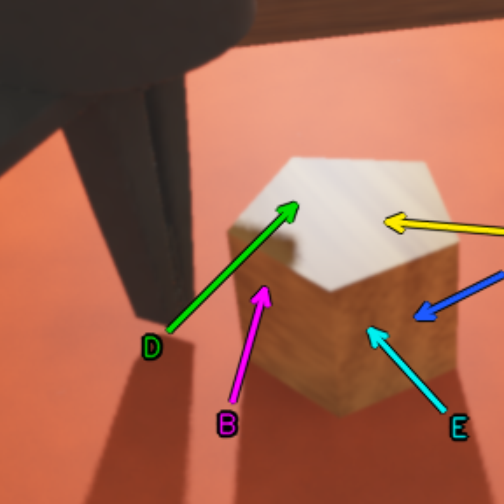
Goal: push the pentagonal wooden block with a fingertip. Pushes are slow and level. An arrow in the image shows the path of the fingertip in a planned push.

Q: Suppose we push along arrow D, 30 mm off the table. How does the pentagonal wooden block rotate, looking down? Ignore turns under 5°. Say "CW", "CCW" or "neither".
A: CW
